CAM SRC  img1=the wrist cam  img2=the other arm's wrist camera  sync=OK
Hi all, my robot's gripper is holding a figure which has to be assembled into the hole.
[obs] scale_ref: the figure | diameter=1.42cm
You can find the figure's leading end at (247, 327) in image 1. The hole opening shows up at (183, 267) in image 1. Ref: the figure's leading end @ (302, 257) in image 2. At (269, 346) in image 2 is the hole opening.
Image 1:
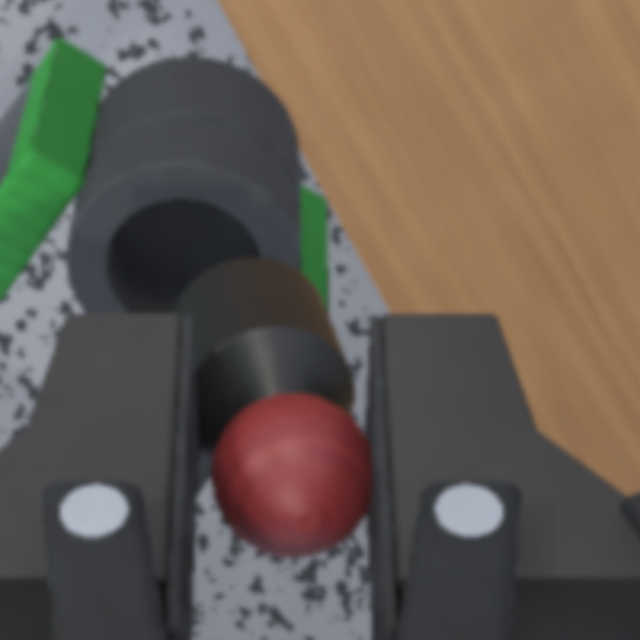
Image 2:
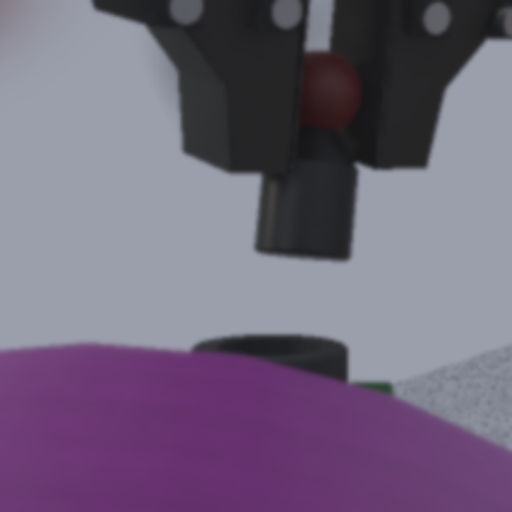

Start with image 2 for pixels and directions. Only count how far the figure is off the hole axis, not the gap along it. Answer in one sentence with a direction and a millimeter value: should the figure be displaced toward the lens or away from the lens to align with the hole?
It should be displaced 4.3 mm toward the lens.

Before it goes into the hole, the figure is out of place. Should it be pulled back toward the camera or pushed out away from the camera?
Pulled back

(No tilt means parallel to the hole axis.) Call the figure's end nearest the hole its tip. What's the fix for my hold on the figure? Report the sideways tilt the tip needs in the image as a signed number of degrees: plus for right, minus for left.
5°

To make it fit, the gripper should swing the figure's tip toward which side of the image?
Right

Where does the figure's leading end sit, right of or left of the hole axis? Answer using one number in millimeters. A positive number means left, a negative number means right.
-4.6

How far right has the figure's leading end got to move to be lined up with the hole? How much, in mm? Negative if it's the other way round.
-4.6

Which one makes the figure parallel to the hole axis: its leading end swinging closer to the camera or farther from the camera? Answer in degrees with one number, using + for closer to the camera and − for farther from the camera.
-9

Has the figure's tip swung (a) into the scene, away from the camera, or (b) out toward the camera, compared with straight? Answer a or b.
b

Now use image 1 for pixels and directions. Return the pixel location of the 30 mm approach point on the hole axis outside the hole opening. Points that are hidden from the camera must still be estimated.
(167, 464)

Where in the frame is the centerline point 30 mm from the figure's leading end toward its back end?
(306, 518)

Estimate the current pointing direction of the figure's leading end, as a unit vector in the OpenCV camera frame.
[-0.16, -0.53, 0.83]

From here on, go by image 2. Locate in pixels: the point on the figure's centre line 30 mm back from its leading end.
(321, 53)

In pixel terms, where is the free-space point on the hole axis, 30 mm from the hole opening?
(270, 132)

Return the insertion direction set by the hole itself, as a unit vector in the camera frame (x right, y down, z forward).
[0.00, 1.00, -0.02]

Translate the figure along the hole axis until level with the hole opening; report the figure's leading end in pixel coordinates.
(302, 340)

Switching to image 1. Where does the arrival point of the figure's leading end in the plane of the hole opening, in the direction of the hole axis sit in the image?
(249, 255)

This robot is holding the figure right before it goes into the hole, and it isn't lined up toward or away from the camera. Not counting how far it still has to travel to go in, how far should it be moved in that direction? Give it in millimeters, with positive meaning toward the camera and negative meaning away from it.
-1.7 mm

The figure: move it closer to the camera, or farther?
Farther
